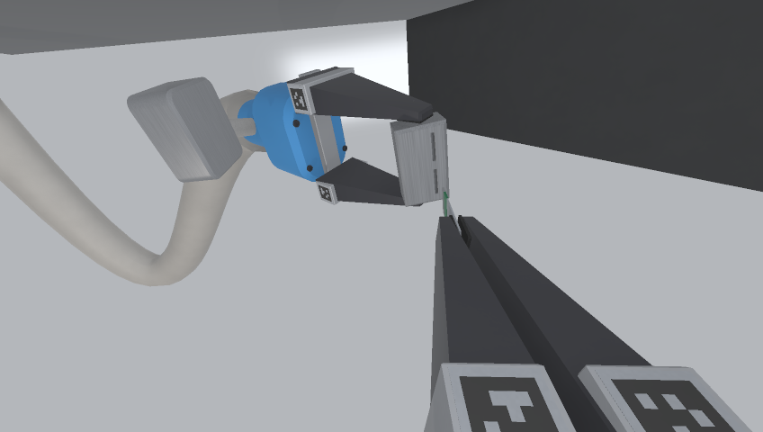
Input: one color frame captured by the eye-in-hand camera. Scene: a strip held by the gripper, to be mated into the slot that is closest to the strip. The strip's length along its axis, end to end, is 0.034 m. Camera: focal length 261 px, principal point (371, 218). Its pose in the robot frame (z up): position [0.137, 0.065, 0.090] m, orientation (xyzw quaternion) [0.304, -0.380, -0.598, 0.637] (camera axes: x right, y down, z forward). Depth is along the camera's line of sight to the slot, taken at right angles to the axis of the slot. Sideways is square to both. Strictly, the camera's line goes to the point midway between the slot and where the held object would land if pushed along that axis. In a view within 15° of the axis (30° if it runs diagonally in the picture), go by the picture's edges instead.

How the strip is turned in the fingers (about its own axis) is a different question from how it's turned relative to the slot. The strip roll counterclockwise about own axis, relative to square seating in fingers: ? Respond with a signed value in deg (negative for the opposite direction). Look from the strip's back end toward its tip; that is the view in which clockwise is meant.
10

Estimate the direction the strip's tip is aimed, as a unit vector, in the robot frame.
[-1.00, -0.03, -0.05]

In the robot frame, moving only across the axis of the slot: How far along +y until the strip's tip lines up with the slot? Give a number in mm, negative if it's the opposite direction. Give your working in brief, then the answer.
Move right ≈ 1.6 mm, along [-0.04, -0.89, -0.46]
Move to the far side ≈ 1.0 mm, along [-0.07, -0.46, 0.89]
y: 1.6 × -0.89 + 1.0 × -0.46 = -1.9 mm
Answer: -1.9

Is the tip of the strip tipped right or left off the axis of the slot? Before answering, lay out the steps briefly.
Tip at (443, 200)
10 mm back along its center line: (447, 211)
If it were straight, that would be at (449, 211)
The difference has a component of 2.1 px left
At about 2.26 px/mm, that's 2.1 / 2.26 = 0.9 mm
Its back end leans asin(0.9 / 10) = 5° that way, so its tip points right
Answer: Right

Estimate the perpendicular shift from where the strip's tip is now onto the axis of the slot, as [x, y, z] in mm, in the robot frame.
[-0.1, -1.8, 0.2]

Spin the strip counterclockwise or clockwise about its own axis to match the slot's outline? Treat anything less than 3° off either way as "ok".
ok

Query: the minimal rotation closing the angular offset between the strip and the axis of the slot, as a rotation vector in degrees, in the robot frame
[0, 1, -6]
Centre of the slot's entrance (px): (436, 181)
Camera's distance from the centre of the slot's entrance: 15.0 cm
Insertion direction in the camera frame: [-0.06, -0.56, 0.83]
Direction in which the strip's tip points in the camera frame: [0.03, -0.58, 0.82]
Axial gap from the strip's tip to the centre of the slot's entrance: 20.1 mm
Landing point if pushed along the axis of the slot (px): (432, 182)
